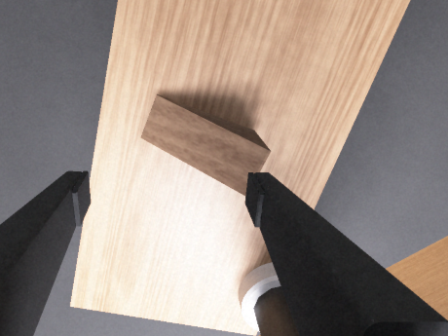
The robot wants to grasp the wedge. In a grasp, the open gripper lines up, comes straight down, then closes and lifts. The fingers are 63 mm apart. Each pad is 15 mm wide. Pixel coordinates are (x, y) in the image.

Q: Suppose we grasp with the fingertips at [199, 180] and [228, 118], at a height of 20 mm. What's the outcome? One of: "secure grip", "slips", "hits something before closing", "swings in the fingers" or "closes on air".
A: secure grip
